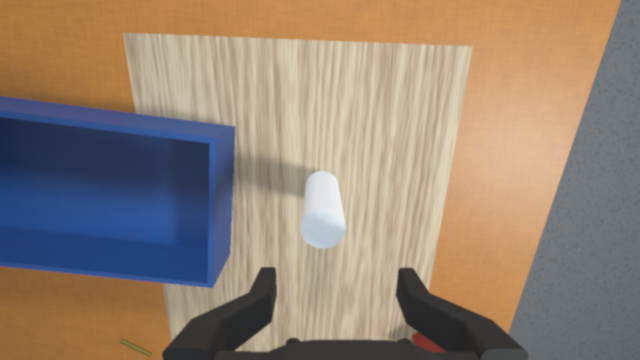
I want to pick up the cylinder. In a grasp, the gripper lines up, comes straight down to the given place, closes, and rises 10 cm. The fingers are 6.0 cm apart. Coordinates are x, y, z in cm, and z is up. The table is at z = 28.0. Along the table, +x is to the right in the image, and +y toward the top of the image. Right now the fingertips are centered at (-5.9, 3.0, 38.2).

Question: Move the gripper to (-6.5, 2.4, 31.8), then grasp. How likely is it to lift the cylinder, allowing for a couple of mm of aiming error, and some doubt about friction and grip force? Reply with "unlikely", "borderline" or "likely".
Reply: unlikely

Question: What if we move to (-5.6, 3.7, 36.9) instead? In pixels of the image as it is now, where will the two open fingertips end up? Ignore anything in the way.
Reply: (284, 254) and (397, 255)
